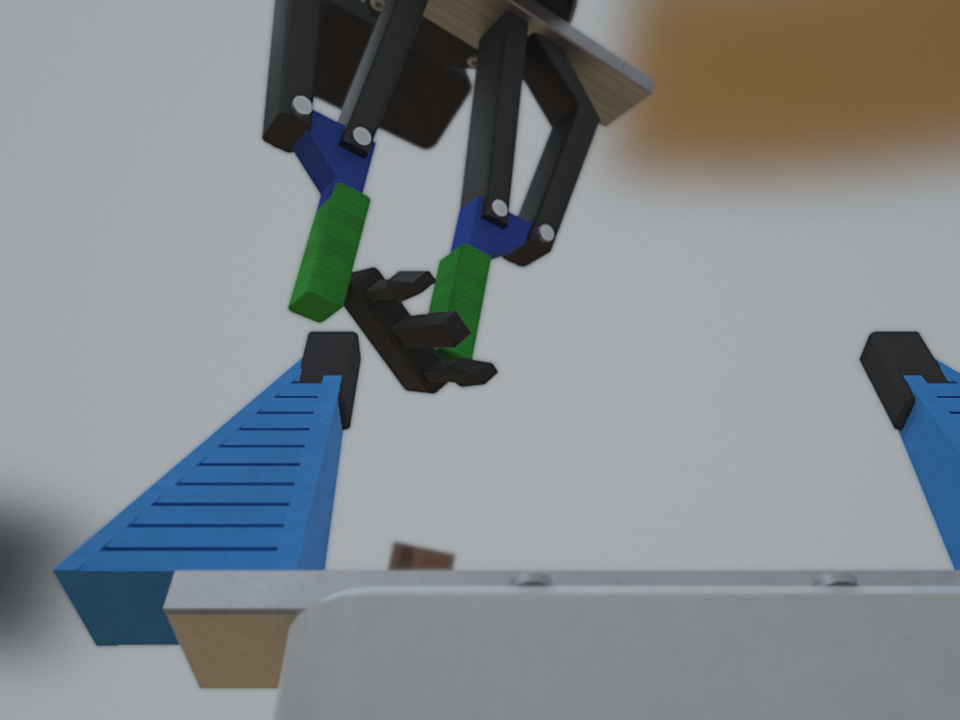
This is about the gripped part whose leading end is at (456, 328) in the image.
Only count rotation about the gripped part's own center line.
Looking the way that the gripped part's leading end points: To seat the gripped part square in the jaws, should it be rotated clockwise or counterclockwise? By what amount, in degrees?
32° clockwise
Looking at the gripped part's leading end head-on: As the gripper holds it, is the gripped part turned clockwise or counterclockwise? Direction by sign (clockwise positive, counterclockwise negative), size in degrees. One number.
32
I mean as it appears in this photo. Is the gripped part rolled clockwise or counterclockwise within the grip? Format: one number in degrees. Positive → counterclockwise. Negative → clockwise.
-32
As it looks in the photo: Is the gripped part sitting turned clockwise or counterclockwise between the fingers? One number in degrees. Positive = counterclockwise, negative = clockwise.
-32
